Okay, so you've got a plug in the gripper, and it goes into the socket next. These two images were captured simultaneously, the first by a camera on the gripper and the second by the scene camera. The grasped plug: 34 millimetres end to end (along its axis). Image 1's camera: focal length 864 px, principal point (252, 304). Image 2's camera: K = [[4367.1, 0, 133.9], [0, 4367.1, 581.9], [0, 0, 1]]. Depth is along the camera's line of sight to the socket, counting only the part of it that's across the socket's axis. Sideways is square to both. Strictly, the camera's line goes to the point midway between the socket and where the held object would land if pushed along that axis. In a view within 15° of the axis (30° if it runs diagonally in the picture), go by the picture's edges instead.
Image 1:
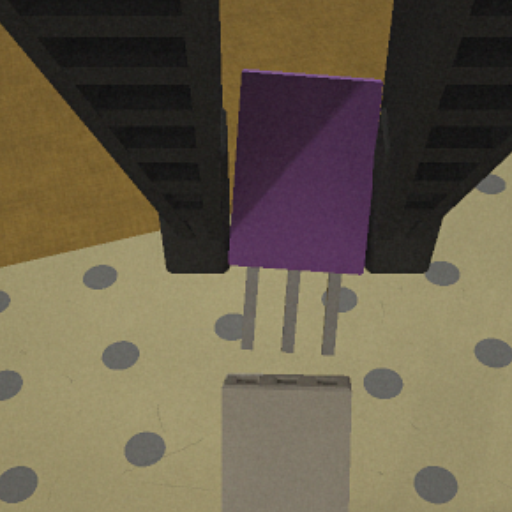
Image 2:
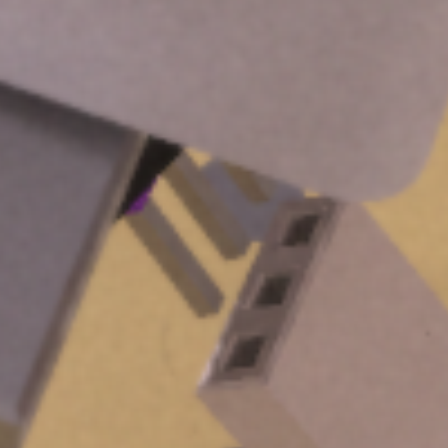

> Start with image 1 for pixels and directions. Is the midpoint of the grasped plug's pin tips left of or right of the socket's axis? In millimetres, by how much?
0 mm
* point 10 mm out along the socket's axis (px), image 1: (287, 302)
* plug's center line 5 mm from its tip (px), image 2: (198, 195)
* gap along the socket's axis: 4 mm
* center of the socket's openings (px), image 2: (270, 288)
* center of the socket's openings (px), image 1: (287, 380)
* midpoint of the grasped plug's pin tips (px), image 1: (287, 351)
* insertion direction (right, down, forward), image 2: [0.55, 0.59, 0.58]
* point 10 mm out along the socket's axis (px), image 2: (185, 187)
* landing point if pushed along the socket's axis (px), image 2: (270, 288)
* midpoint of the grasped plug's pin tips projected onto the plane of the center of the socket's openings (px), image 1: (287, 380)
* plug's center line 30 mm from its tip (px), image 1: (308, 107)
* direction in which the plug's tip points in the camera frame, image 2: [0.52, 0.65, 0.55]
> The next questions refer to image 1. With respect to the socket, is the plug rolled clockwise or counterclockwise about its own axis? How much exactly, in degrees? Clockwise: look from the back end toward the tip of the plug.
counterclockwise, 4°
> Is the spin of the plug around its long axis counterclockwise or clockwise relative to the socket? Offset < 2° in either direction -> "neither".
counterclockwise
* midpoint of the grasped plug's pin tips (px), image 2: (238, 250)
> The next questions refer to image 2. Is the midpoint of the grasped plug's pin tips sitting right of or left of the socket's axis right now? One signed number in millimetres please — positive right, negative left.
0
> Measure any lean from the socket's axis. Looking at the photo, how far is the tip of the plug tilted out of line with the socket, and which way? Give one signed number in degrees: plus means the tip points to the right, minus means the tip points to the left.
-3°
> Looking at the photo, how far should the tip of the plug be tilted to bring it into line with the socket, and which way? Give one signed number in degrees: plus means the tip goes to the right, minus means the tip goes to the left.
3°
